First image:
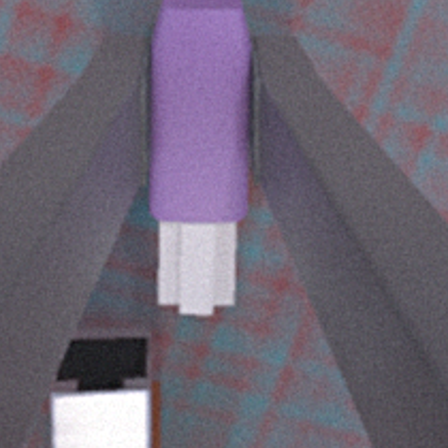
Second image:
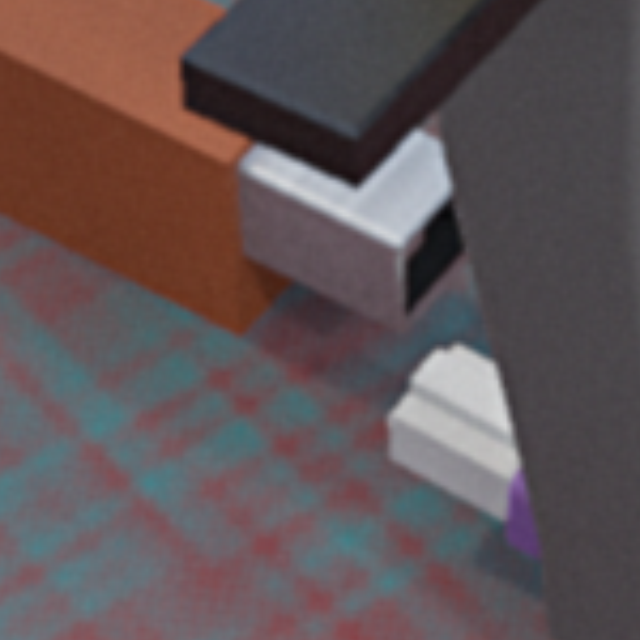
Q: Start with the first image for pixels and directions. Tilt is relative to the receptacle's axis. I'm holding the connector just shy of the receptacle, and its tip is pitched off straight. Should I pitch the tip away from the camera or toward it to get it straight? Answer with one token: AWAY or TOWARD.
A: AWAY

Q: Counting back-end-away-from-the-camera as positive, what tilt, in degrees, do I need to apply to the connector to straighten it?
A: -1.7 degrees

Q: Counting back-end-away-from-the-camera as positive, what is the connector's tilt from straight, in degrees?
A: 1.7 degrees

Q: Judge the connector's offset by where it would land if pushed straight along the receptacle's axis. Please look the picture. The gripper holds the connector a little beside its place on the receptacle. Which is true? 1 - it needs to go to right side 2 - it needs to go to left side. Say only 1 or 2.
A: 2

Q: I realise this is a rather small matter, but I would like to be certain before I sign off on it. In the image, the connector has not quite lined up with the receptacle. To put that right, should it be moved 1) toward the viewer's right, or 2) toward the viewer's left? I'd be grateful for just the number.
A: 2

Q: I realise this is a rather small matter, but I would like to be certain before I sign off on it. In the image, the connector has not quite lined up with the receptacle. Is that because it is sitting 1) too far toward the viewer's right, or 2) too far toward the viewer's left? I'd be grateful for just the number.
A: 1

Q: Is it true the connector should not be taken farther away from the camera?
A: Yes

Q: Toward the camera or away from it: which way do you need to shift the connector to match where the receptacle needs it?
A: Toward
